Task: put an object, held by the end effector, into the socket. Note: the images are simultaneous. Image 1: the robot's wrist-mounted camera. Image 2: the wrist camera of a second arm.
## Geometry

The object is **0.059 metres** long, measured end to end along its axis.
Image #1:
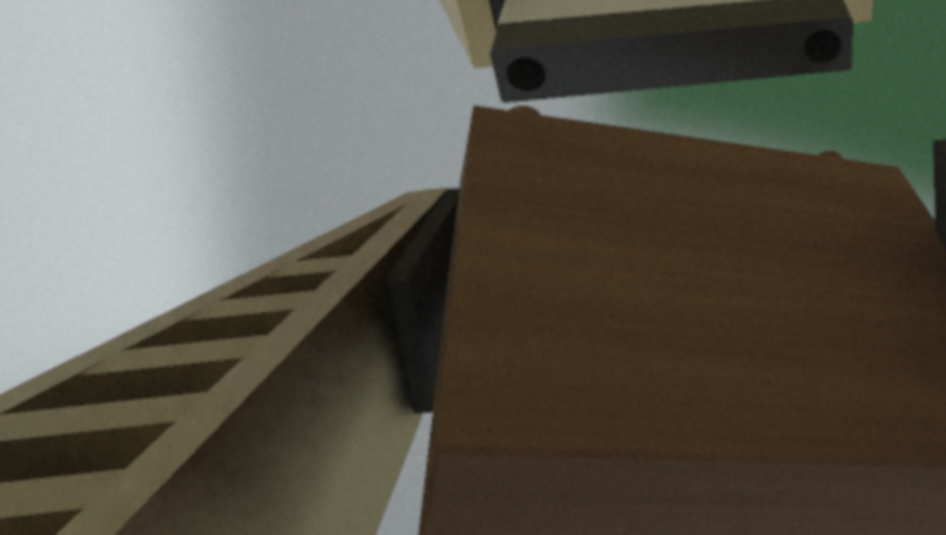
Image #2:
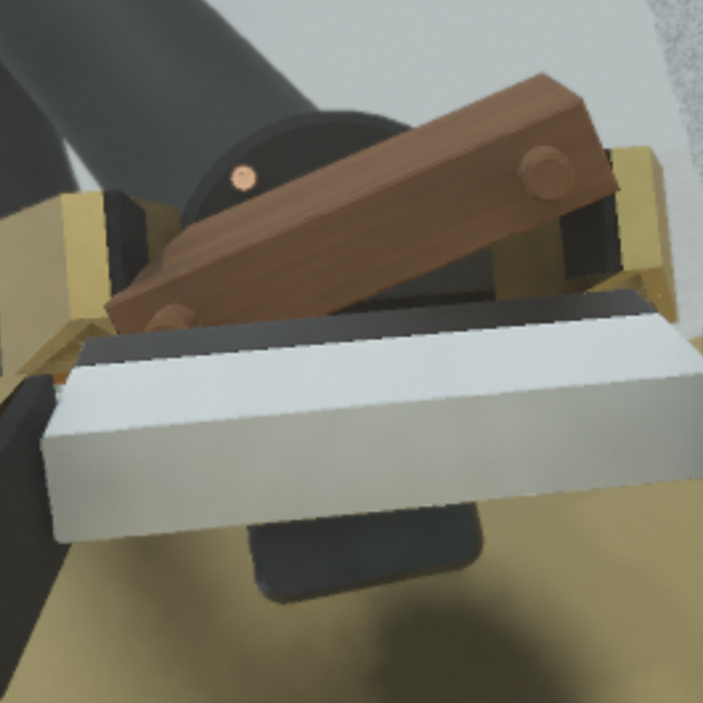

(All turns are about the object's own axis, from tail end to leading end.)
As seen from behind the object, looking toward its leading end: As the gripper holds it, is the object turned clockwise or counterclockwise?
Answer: Clockwise

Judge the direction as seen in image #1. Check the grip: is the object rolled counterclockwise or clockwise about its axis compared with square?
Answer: Clockwise

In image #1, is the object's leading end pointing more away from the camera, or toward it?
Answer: Away

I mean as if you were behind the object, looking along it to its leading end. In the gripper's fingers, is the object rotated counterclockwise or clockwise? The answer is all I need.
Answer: Clockwise

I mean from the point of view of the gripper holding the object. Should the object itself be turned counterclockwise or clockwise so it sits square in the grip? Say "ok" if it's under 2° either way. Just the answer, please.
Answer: Counterclockwise
